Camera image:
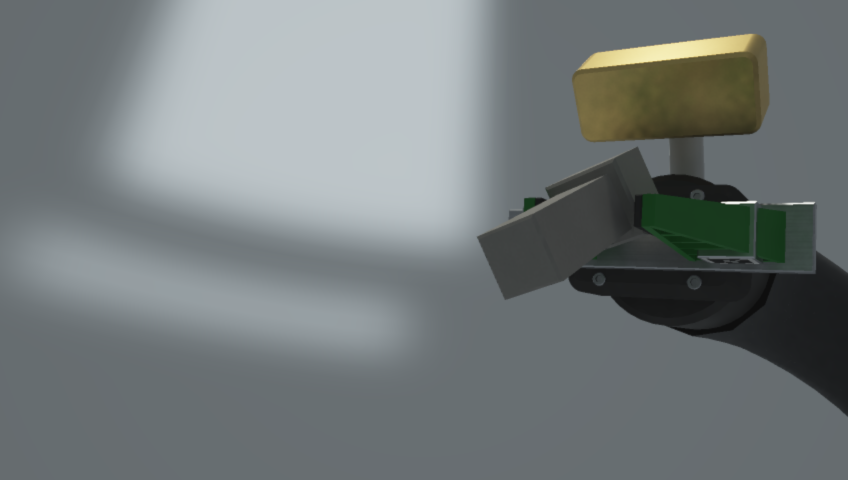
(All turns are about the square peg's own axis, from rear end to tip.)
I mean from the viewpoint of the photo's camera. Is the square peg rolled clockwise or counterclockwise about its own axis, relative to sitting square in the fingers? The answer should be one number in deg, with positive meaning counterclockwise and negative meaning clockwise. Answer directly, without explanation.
19
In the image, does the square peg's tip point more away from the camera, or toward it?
toward
